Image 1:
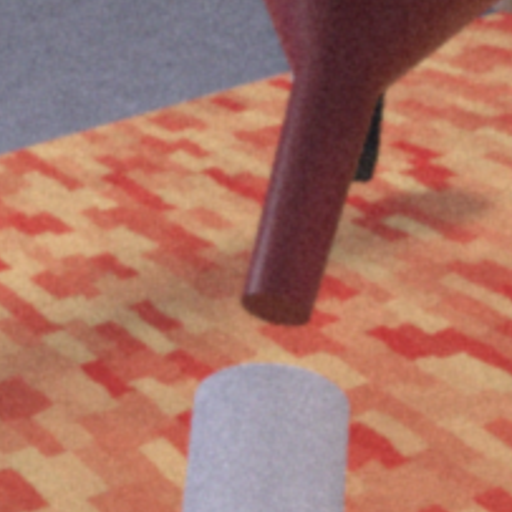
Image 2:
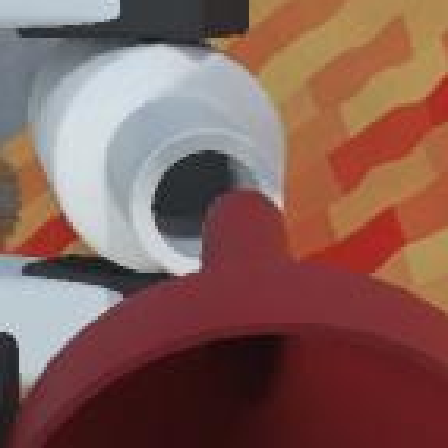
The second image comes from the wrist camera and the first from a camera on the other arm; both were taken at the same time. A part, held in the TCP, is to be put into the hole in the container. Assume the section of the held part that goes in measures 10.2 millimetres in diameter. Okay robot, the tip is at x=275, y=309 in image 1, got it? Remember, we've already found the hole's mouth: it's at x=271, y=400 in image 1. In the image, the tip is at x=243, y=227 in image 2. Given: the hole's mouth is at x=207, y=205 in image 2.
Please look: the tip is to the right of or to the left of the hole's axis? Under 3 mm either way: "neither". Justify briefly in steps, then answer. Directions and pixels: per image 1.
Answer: Tip at x=275, y=309, hole at x=271, y=400
Gap along the axis ≈ 12.5 mm
Pushed straight in, it lands at x=267, y=407
Its miss has a component of 3.7 px to the left
Scale that way ≈ 9.27 px/mm
Offset = 3.7 / 9.27 = 0.4 mm
Final answer: neither
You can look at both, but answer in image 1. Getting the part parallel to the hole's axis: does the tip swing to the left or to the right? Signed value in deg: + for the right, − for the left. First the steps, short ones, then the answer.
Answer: Tip at x=275, y=309
30 mm back along its center line: x=336, y=83
If it were straight, that would be at x=292, y=101
The difference has a component of 41.8 px to the right
At about 8.37 px/mm, that's 41.8 / 8.37 = 5.0 mm
Its tail end leans asin(5.0 / 30) = 10° that way, so its tip points to the left
Final answer: 10
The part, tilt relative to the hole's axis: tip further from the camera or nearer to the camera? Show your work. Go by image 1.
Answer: Tip at x=275, y=309
30 mm back along its center line: x=336, y=83
If it were straight, that would be at x=292, y=101
The difference has a component of 25.3 px nearer to the camera
At about 5.64 px/mm, that's 25.3 / 5.64 = 4.5 mm
Its tail end leans asin(4.5 / 30) = 9° that way, so its tip points further from the camera
Final answer: further
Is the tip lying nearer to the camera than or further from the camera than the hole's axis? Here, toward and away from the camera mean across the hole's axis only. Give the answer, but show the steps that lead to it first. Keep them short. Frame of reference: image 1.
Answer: Image 1: tip at x=275, y=309, hole at x=271, y=400
Image 2: tip at x=243, y=227, hole at x=207, y=205
Let g be the gap along the axis, d the offset away from image 1's camera, and s the offset to the right in image 1
s ≈ -0.4 mm
In image 1 it looks 10.2 mm out along the axis: 0.87 g - 0.49 d = 10.2
In image 2 it looks 1.4 mm across the axis (right is positive): 0.78 d - 0.63 s = 1.4
Solving: g = 12.6 mm, d = 1.5 mm
Final answer: further
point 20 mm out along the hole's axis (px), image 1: x=284, y=247
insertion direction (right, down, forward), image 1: [-0.09, 0.89, -0.45]
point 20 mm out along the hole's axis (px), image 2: x=243, y=249
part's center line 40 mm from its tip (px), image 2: x=261, y=417
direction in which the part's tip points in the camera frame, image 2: [-0.01, -0.35, 0.94]
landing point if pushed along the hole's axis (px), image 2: x=221, y=201
